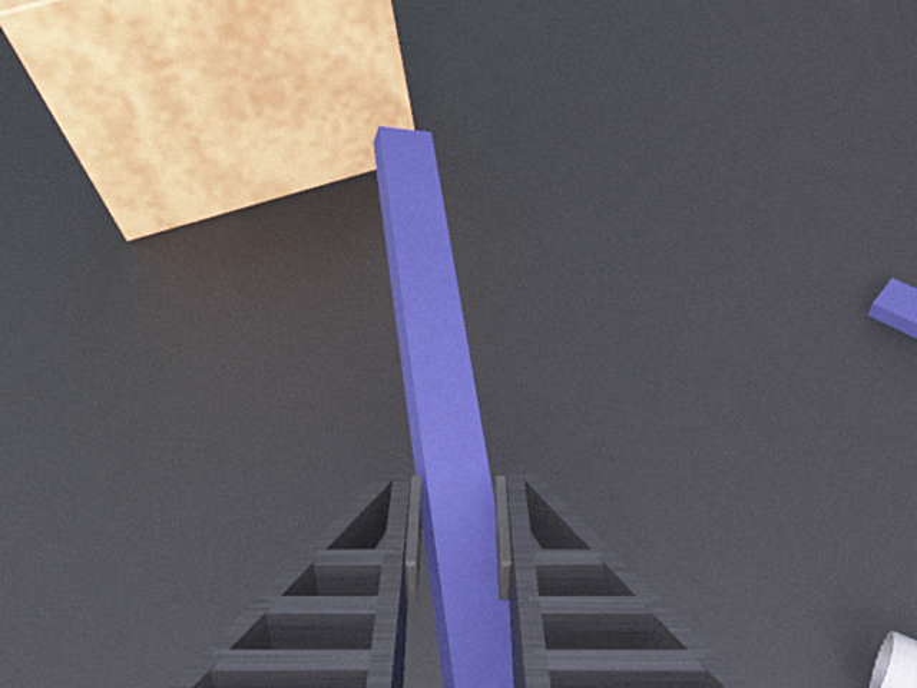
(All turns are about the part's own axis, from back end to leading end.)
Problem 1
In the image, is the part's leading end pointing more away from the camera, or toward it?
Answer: Away
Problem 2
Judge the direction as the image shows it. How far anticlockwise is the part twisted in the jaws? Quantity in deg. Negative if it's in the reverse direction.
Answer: -19
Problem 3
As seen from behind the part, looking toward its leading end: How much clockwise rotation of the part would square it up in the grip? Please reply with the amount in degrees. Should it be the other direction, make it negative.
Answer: -19
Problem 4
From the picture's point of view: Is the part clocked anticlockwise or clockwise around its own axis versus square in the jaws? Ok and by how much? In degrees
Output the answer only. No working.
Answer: Clockwise, 19 degrees
